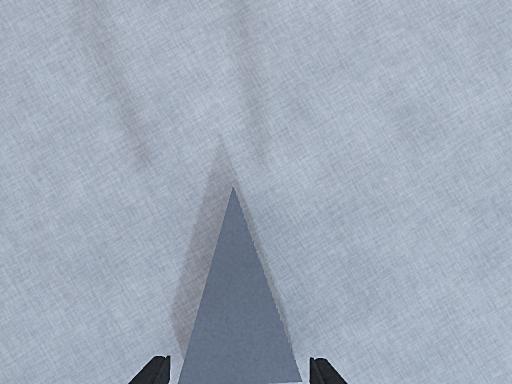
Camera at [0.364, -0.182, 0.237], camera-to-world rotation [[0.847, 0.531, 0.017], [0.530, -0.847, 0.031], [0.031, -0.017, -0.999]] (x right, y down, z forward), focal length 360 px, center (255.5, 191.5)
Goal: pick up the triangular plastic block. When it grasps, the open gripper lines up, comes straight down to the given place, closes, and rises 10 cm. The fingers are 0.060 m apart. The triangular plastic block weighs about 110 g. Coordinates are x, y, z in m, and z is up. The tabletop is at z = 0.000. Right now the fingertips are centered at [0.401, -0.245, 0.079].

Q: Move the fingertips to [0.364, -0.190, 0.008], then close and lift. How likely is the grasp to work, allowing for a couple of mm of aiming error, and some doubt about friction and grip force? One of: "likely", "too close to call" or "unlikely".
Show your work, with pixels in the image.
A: Open fingertips: [191, 207] and [285, 210]
Their height above the table: 0.008 m
Way in: clear.
The fingers overlap it by 0.021 m from their tips.
Width at the pads: 0.011 m
Once gripped, the pads press on it about 20° from head-on.
Weight: about 110 g
Center of mass: [237, 310], 0.062 m horizontally from the middle of where it's gripped
The pads can hold that.
Answer: likely

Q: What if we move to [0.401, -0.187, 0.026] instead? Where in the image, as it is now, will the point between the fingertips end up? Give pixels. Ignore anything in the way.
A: [294, 239]

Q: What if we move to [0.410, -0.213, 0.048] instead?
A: [287, 295]

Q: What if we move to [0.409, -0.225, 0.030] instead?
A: [273, 304]

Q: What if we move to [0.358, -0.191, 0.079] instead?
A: [223, 207]
